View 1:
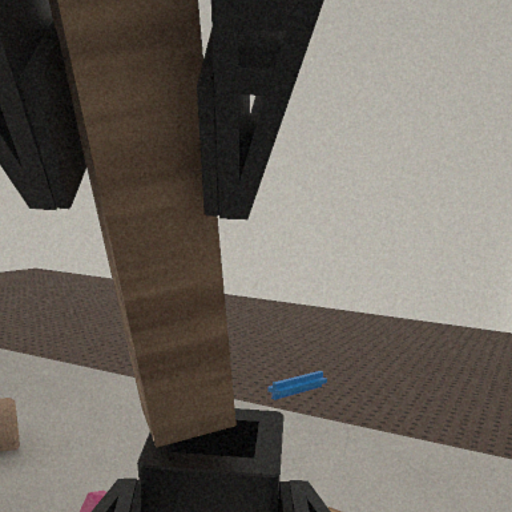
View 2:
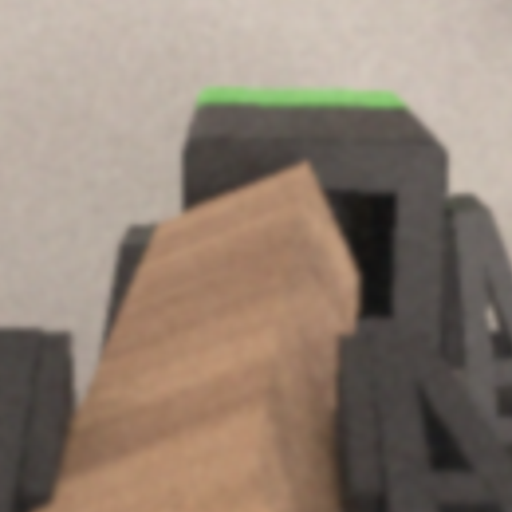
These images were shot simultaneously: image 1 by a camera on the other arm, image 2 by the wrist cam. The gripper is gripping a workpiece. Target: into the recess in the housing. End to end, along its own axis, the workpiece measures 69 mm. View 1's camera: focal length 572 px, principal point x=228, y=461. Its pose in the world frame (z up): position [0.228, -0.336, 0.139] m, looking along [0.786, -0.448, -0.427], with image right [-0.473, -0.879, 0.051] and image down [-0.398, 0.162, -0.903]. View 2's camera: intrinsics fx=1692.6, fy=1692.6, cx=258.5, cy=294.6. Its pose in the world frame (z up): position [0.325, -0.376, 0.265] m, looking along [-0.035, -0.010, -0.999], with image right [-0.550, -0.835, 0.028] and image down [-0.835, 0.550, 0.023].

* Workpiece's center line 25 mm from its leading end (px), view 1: x=169, y=300
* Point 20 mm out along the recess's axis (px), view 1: x=215, y=341
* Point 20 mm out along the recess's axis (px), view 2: x=321, y=296
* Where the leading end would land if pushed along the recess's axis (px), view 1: x=188, y=431
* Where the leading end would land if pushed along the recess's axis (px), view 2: x=258, y=243
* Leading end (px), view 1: x=188, y=418
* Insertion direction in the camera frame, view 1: [-0.01, 0.81, 0.59]
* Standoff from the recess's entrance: 3 mm

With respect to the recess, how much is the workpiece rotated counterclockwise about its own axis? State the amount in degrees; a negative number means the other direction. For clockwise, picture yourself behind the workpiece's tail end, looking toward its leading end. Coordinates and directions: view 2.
25

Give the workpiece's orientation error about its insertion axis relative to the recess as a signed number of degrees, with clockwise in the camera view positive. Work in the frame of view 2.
-25°
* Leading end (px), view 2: x=258, y=249
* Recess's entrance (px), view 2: x=313, y=254
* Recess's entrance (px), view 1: x=215, y=435
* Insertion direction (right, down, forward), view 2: [-0.01, -0.21, 0.98]

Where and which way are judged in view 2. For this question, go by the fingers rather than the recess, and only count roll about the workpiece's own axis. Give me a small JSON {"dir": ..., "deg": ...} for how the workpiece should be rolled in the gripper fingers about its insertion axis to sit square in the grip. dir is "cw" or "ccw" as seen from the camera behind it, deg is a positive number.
{"dir": "cw", "deg": 24}

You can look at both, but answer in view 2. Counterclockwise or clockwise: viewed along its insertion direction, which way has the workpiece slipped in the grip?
It has slipped counterclockwise in the grip.
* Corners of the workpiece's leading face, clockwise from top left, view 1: x=142, y=410, x=216, y=390, x=236, y=426, x=156, y=448
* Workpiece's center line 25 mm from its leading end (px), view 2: x=236, y=341

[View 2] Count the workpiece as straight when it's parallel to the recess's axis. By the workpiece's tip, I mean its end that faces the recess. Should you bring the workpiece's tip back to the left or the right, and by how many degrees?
The left, 5°

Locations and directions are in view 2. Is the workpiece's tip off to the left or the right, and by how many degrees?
The right, 5°

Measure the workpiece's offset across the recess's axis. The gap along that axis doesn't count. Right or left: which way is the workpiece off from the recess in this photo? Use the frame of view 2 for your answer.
It's off to the left.

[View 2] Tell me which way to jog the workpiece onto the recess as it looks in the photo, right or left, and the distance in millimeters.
Right, 5 millimeters

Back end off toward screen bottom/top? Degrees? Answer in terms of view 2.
Toward screen bottom, 8°

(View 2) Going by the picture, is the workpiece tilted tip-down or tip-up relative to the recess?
tip-up
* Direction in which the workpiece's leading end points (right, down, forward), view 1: [0.08, 0.73, 0.68]

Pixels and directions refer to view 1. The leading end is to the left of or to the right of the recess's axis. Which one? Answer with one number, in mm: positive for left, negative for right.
5
